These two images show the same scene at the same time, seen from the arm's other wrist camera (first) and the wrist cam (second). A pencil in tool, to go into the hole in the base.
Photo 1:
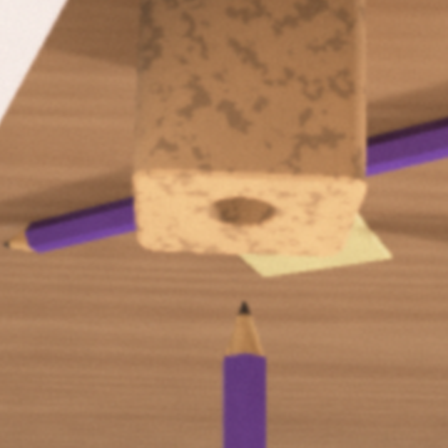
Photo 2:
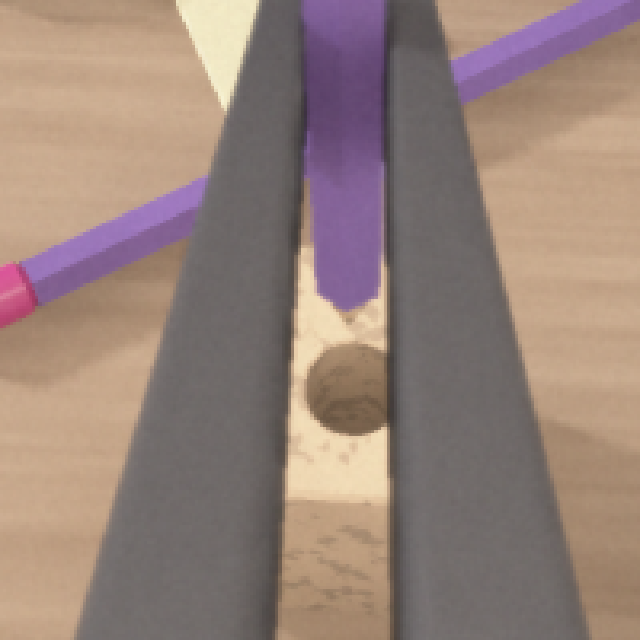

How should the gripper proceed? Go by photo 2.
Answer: It's lined up and straight, so push it straight in.

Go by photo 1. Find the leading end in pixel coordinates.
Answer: (244, 302)

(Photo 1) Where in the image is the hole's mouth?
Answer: (240, 212)

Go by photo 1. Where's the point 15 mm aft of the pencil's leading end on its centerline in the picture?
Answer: (244, 396)

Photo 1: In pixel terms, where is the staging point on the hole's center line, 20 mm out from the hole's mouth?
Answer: (238, 335)

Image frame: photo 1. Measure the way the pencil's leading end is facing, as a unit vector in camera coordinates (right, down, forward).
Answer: [0.00, -0.96, 0.27]

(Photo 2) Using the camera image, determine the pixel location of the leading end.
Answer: (348, 320)

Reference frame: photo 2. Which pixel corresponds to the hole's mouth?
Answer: (354, 387)

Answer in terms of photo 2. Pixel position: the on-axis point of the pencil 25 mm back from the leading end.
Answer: (347, 199)

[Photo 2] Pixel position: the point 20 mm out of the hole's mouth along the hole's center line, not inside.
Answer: (357, 298)

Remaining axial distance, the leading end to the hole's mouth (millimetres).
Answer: 14.6 mm

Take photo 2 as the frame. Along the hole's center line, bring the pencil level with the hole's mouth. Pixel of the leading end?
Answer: (347, 383)

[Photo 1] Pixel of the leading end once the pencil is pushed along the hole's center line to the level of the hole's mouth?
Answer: (246, 214)

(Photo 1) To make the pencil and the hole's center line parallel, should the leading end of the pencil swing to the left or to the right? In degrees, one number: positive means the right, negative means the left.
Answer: 1
